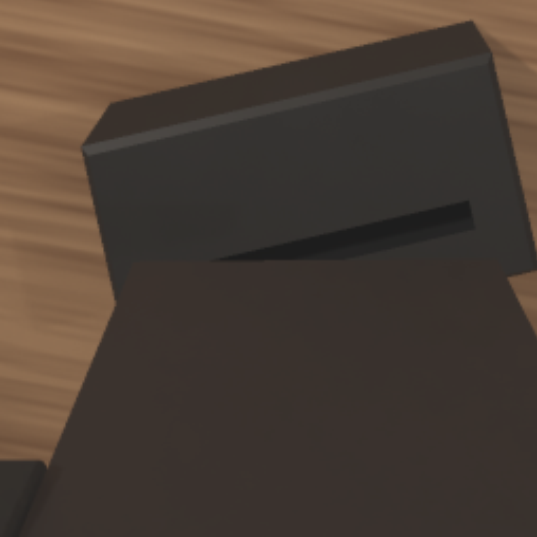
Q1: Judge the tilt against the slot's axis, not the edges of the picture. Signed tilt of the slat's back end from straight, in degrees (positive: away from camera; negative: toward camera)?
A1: -6°

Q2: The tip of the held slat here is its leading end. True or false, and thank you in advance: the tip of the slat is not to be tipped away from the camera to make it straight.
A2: True

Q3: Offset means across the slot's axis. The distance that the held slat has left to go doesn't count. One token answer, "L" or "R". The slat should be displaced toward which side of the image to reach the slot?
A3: R

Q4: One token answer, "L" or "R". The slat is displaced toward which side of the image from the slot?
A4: L

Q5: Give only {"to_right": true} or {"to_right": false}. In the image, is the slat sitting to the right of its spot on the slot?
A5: {"to_right": false}

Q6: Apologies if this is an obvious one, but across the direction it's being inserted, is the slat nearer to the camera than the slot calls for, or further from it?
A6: nearer

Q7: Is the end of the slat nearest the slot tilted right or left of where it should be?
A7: left

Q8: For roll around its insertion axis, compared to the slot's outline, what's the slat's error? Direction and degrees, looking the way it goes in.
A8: Clockwise 14°

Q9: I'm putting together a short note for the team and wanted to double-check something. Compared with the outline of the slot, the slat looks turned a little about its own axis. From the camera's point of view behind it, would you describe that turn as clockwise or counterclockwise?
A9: Clockwise
